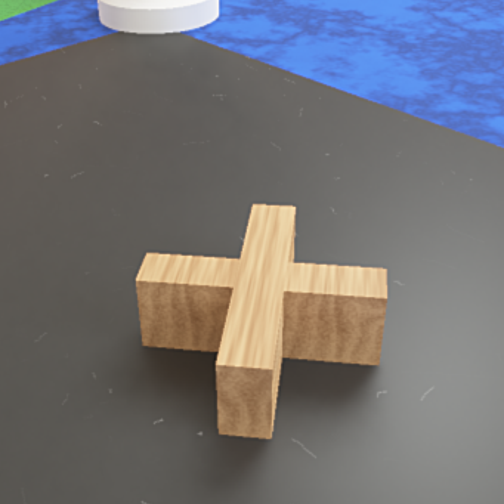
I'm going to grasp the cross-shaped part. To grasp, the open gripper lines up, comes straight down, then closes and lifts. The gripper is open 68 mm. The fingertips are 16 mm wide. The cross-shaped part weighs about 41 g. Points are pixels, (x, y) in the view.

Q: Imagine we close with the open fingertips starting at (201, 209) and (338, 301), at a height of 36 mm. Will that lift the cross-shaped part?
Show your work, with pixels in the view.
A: Way in: clear.
Between the pads: nothing. They close 8 mm short of it.
Answer: No.
